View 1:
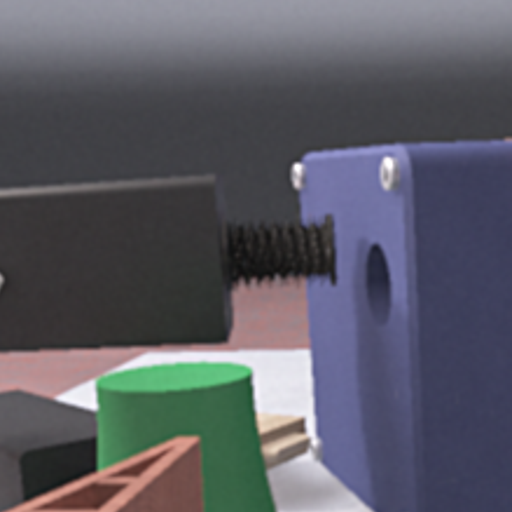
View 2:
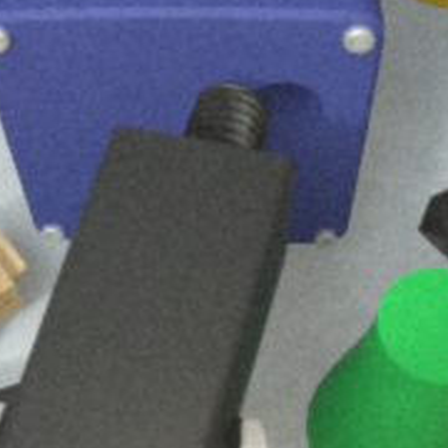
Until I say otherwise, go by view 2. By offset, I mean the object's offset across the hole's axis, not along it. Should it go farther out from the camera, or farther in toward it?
Farther out from the camera, 7.3 mm.

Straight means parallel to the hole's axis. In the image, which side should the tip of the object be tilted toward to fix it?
Left

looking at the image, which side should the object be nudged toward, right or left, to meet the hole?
right

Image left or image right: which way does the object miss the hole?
Image left
